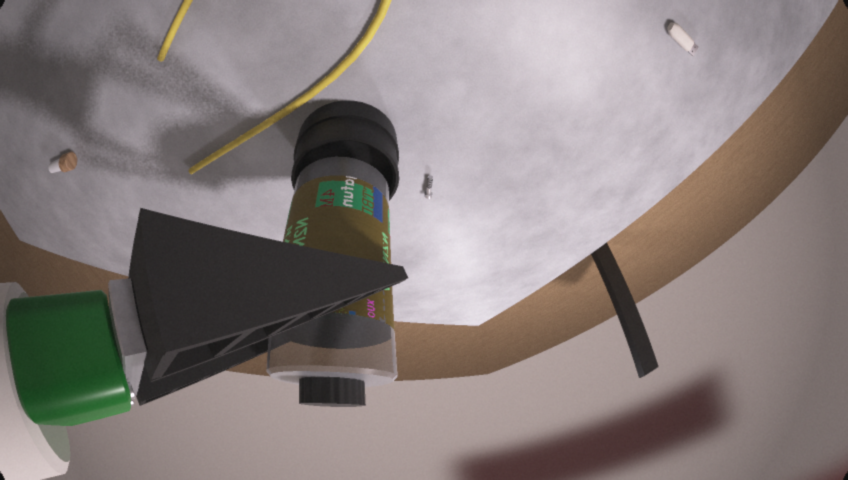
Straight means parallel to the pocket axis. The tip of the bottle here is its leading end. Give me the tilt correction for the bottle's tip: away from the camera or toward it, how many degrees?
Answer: Away from the camera, 2°

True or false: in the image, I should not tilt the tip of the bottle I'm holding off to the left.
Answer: False

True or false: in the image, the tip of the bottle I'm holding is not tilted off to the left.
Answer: True

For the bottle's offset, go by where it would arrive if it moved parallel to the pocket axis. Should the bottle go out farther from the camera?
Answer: No

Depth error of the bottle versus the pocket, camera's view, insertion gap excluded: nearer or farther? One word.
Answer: farther

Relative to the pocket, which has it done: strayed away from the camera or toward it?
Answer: away

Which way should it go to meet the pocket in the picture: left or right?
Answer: Right

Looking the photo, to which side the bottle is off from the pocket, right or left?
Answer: Left

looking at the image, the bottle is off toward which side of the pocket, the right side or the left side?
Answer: the left side
